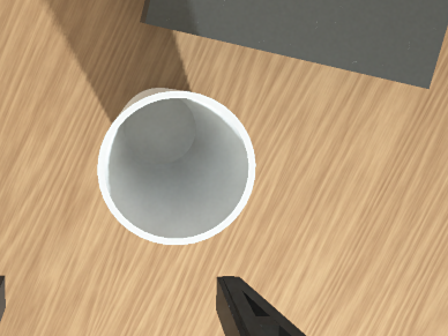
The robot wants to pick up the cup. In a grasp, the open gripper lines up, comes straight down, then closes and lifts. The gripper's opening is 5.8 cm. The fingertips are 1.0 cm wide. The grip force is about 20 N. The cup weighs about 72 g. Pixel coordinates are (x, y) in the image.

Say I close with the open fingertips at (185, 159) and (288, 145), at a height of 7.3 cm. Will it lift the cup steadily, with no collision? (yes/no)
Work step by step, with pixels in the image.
Way in: clear.
The fingers overlap it by 2.2 cm from their tips.
Width at the pads: 0.6 cm
Once gripped, the pads press on it about 5° from head-on.
Weight: about 72 g
Center of mass: (166, 144), 3.8 cm horizontally from the middle of where it's gripped
The pads can hold that.
Answer: yes
